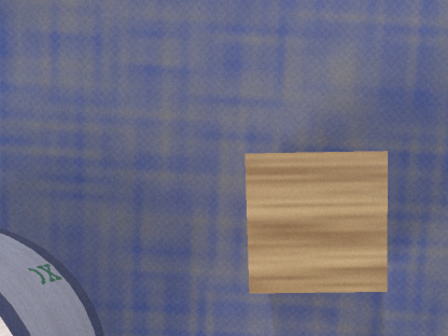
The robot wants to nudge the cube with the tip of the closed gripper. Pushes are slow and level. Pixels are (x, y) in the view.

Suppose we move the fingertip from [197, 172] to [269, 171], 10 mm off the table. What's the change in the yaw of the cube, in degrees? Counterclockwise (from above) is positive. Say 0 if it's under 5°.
-18
